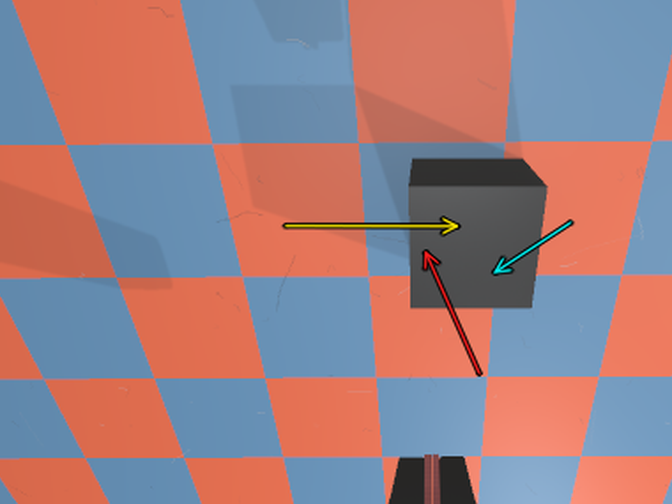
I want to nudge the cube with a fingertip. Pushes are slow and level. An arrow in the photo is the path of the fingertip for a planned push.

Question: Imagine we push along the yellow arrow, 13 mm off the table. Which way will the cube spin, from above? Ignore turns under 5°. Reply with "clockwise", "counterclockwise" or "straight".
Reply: straight

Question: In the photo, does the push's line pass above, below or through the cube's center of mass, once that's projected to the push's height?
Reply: Through it

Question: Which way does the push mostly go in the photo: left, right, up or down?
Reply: right

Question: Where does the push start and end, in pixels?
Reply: From [285, 225] to [457, 226]
